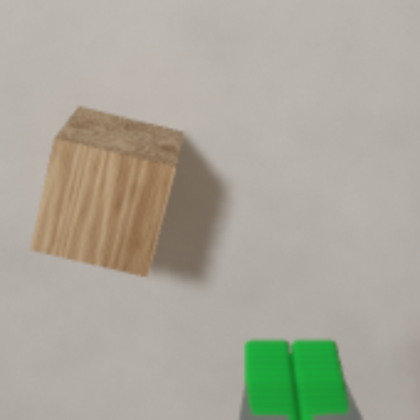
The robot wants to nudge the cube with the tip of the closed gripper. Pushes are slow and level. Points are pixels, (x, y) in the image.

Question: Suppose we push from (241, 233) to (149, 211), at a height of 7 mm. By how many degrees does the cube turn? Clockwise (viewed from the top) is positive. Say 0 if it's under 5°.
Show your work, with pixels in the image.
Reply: In the image, it goes mostly left.
The center of mass is at (111, 187). Projected to the push's height, it's at (117, 174).
The push's line passes below the center of mass.
Pushing left, below the center of mass, turns it clockwise.
Answer: 11
